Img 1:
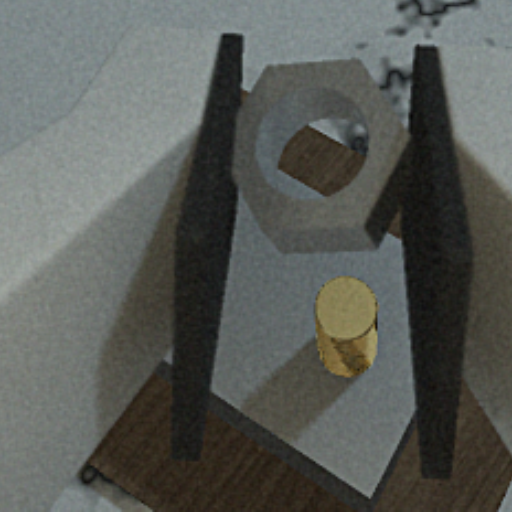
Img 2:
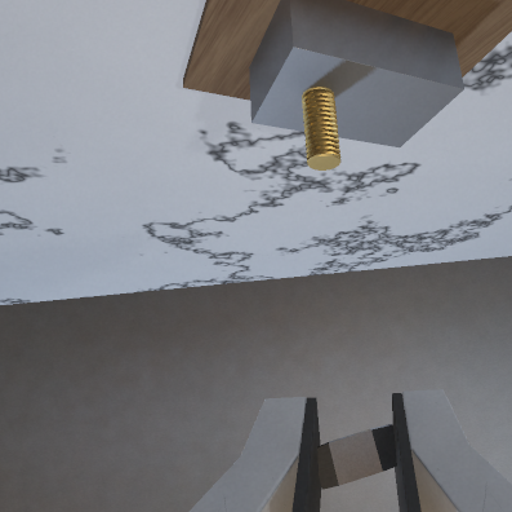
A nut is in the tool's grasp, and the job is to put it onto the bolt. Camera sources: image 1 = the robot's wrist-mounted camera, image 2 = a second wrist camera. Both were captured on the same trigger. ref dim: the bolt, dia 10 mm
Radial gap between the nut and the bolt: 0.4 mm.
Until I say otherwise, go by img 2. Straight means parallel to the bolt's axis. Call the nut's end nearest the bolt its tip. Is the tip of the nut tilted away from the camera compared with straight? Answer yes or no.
yes
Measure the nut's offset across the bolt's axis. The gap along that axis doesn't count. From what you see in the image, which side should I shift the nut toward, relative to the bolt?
The left
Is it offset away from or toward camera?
Toward
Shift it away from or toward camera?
Away
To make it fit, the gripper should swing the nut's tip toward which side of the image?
Right
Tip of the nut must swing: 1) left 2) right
2
